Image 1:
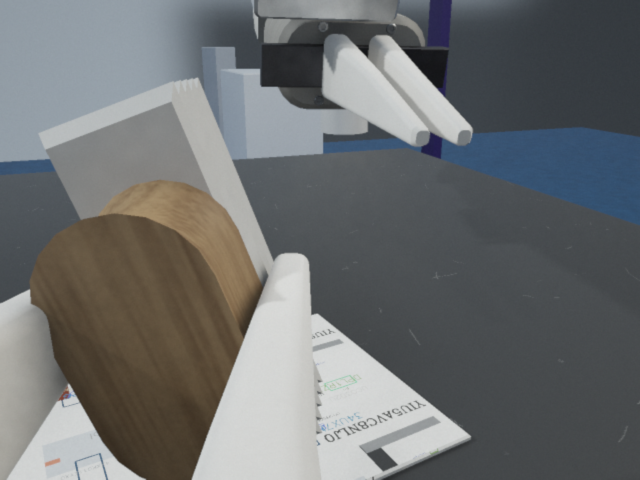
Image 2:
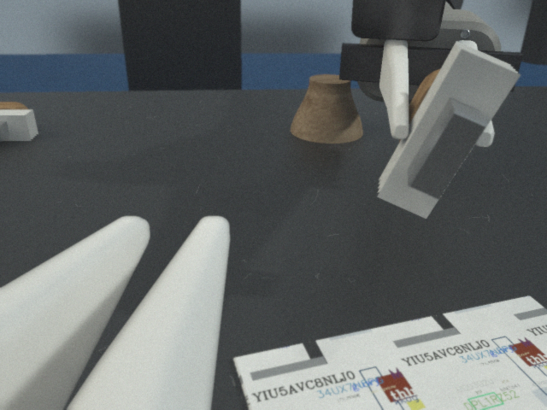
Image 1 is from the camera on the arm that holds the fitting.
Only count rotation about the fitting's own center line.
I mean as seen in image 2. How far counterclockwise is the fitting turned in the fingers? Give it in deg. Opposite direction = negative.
-19.7

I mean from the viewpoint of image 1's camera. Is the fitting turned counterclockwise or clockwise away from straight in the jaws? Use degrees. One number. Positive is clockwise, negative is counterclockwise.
-19.7

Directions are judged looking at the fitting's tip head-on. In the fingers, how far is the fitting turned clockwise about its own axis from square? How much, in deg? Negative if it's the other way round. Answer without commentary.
19.7

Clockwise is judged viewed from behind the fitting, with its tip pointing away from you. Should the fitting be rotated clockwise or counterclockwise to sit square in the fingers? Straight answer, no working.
Clockwise
